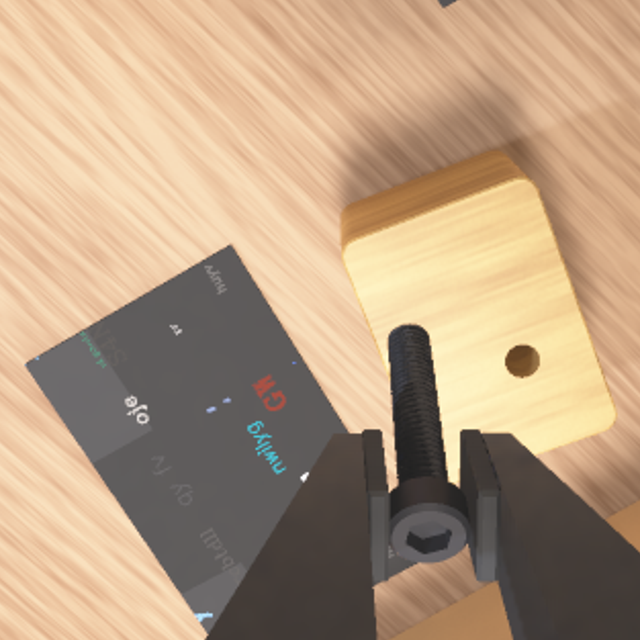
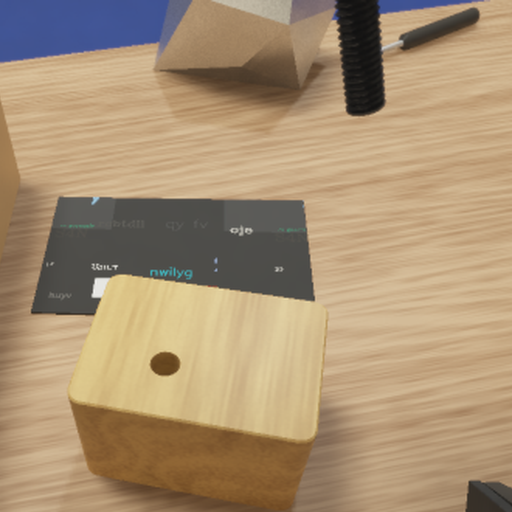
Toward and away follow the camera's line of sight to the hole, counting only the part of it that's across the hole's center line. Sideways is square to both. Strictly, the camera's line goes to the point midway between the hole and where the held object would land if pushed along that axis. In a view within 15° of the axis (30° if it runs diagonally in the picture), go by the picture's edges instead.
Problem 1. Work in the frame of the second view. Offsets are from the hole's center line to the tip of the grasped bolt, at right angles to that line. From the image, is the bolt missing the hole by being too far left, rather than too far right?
No

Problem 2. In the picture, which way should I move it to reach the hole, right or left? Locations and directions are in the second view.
left

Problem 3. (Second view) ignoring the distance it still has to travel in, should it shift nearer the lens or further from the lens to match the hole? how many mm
nearer the lens, 14.0 mm

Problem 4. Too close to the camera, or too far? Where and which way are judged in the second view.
Too far.

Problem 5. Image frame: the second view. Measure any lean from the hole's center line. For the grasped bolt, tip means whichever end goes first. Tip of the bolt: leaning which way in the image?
Right

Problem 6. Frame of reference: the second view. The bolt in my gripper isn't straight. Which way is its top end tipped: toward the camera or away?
Away from the camera.

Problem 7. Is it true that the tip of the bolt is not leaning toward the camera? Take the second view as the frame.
No

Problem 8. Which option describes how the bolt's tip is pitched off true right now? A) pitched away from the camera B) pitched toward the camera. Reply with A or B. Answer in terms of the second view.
B
